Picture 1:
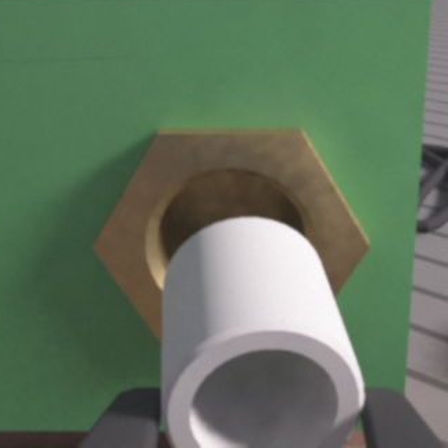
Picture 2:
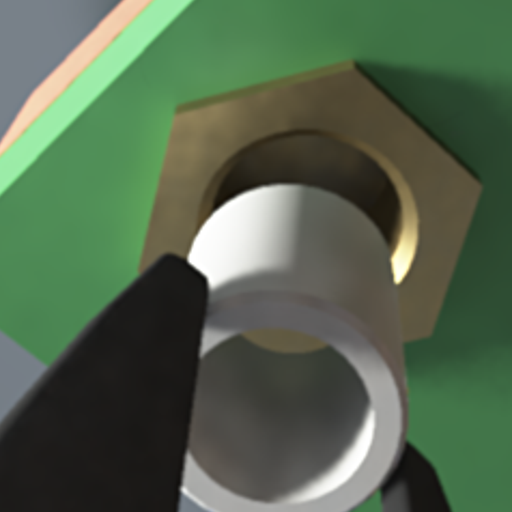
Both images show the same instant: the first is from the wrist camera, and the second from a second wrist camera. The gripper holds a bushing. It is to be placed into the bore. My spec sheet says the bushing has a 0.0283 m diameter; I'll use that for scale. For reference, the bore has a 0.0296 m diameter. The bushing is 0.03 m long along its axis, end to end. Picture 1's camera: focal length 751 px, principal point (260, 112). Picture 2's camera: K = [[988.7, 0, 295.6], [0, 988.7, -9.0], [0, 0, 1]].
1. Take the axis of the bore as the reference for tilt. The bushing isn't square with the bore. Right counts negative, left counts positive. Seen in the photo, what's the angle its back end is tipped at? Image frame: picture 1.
-7°
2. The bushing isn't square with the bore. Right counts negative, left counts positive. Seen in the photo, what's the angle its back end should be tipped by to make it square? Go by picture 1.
7°
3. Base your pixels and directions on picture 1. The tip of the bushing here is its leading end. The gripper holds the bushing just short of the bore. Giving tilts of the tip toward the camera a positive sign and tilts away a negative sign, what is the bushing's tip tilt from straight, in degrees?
+2°
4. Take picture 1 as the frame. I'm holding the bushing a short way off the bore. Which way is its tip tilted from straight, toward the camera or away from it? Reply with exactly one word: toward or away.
toward
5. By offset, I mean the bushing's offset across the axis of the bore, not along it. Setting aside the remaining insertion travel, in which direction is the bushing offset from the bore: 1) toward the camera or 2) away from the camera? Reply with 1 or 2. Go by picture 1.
1
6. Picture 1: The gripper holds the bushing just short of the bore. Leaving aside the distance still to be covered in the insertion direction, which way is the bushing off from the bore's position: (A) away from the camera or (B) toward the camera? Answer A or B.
B
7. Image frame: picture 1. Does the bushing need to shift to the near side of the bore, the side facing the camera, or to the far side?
far
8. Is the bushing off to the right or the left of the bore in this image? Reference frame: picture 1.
The right
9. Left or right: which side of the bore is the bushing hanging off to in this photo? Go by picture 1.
right
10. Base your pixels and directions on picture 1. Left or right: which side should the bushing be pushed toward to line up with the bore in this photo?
left
